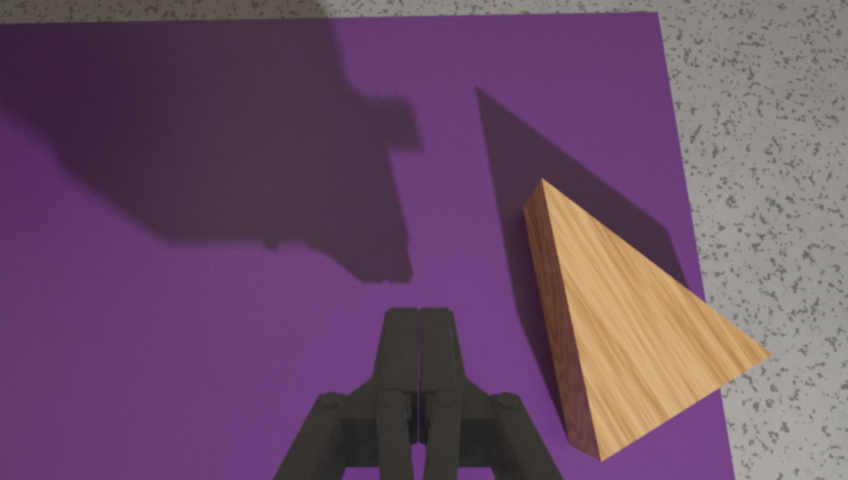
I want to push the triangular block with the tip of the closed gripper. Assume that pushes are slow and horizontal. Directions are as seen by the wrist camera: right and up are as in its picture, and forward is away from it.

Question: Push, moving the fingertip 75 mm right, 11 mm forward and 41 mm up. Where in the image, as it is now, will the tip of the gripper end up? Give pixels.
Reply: (633, 210)

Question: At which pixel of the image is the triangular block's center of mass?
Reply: (617, 328)

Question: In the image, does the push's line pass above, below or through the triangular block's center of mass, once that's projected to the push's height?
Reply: Above it

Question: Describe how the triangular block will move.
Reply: It slides, and turns clockwise by about 45° (seen from above).

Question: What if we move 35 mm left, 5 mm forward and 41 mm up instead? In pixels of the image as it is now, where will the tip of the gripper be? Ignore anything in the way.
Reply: (316, 209)

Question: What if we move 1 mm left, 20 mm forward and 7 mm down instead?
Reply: (418, 343)

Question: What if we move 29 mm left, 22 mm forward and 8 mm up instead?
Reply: (341, 299)

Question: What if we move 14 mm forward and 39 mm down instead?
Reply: (419, 433)
